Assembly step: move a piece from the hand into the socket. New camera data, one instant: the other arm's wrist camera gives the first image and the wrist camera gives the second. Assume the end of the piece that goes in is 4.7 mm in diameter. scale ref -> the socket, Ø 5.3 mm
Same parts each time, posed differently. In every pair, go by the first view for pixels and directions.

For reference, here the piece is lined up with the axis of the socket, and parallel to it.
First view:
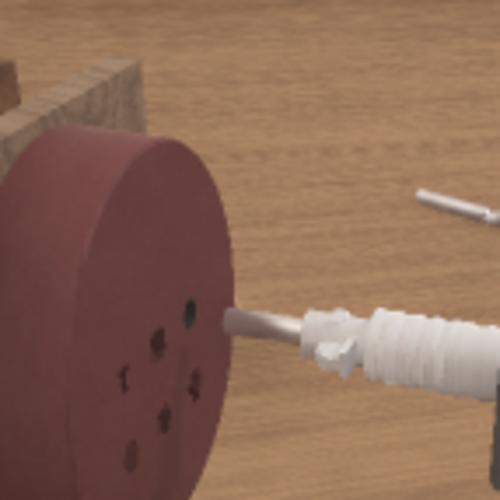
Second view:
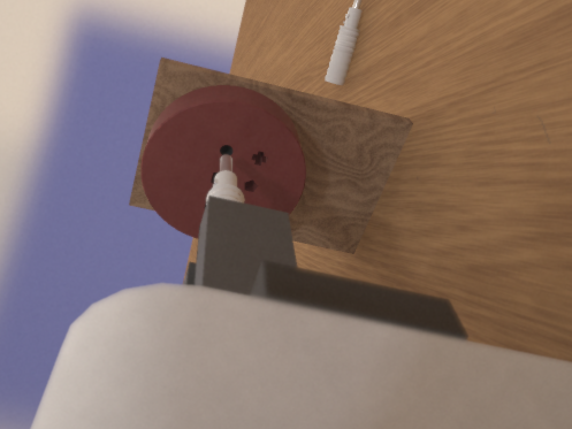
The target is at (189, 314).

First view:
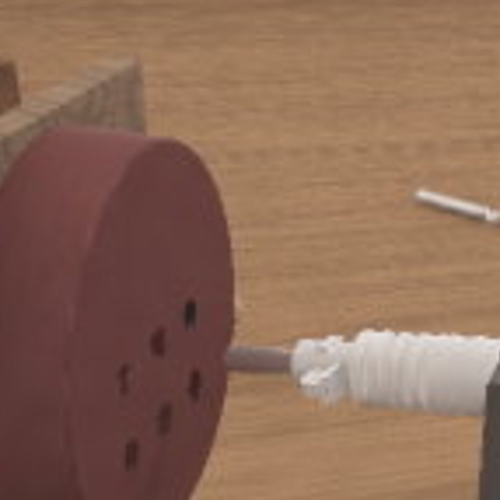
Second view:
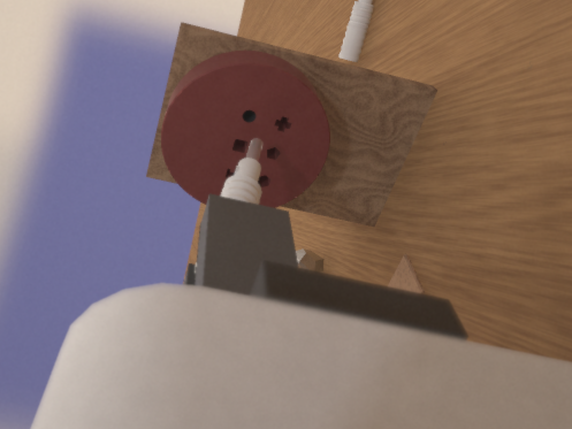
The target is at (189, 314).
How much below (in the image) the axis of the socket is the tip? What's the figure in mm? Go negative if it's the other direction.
6
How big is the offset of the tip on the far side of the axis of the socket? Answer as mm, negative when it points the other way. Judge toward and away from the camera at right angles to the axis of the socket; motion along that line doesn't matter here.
-3
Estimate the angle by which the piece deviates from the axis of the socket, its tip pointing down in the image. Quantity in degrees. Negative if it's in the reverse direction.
5

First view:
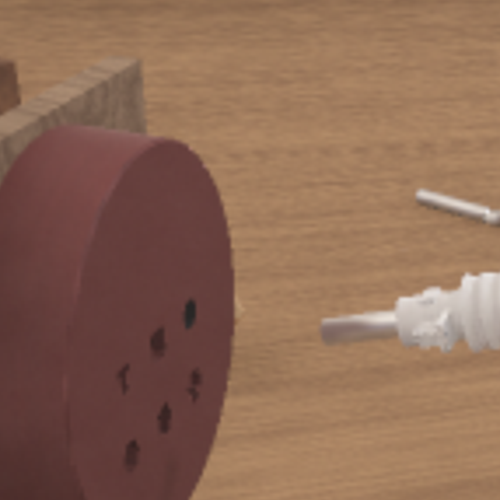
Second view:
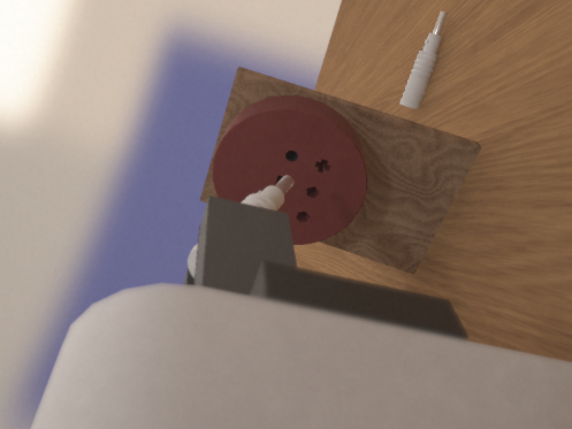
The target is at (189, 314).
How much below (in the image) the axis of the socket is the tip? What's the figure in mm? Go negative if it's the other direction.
-1
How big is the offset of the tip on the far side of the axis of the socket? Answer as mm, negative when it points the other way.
1
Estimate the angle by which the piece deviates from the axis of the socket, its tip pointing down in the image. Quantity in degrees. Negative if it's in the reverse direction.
15

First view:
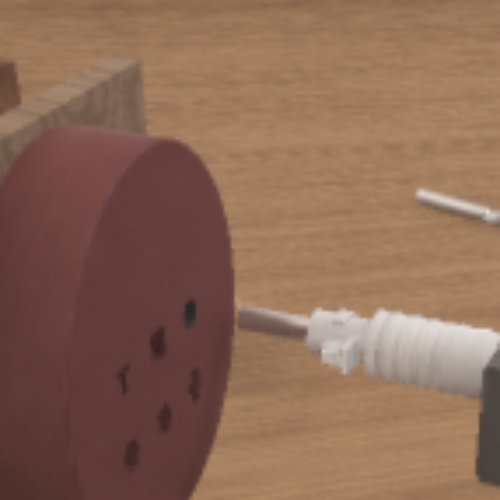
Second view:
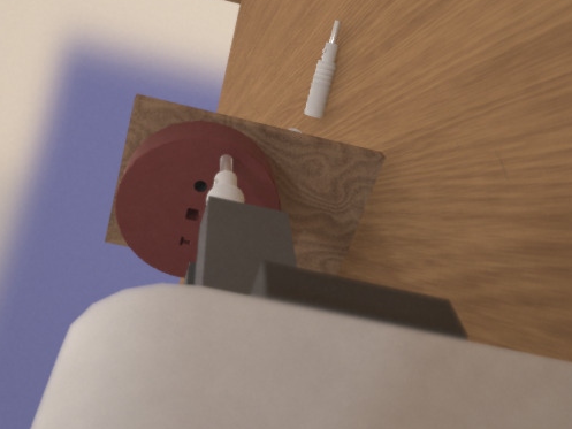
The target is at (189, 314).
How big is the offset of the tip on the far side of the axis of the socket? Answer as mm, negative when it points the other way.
17
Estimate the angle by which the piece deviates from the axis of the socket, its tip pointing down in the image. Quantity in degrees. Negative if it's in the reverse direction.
-2

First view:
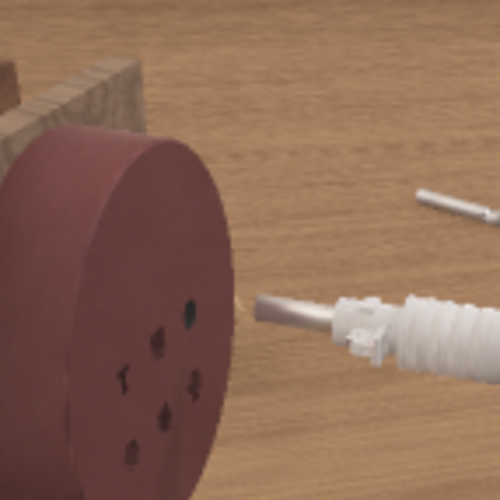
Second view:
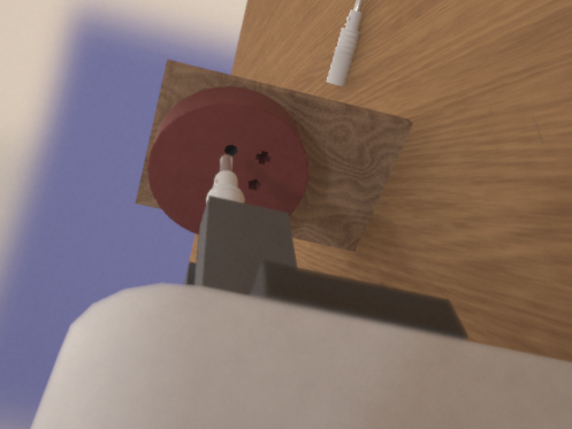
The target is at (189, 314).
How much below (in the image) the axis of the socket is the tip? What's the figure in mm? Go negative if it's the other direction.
-3
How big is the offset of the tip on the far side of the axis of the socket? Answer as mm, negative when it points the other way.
1
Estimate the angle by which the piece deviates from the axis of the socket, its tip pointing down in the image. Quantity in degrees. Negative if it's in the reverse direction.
0

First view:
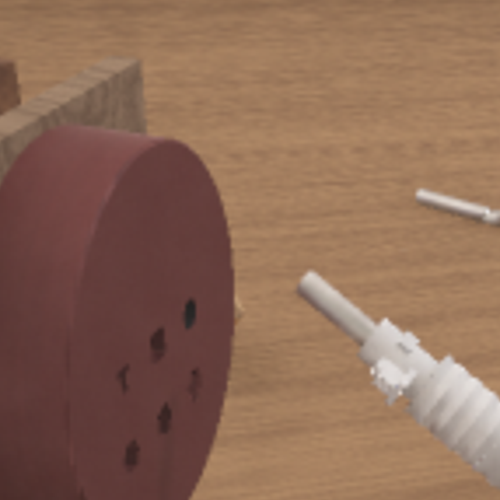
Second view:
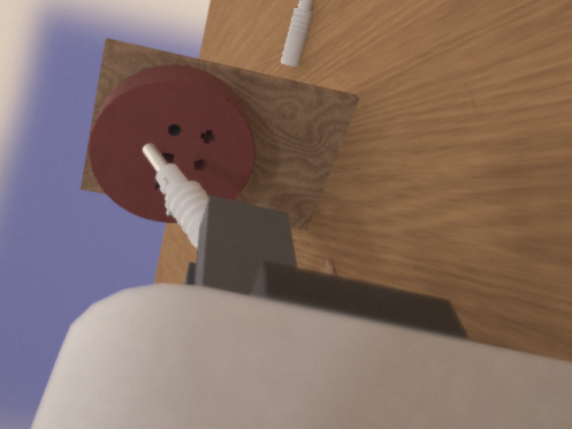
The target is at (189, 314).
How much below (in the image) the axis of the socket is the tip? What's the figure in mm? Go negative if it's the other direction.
-9
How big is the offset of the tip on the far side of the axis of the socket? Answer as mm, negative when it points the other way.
-2
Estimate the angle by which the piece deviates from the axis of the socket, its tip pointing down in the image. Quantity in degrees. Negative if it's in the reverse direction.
-30
